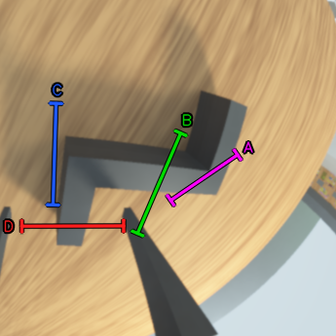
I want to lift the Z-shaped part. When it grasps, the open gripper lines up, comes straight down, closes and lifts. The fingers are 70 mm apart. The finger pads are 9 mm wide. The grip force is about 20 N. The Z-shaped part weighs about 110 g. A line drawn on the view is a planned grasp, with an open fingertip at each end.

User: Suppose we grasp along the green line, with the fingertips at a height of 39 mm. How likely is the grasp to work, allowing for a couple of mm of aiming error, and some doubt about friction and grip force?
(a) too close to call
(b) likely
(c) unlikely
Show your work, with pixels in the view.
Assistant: Open fingertips: (137, 233) and (180, 133)
Way in: clear.
Between the pads: nothing. They close 5 mm short of it.
Answer: c
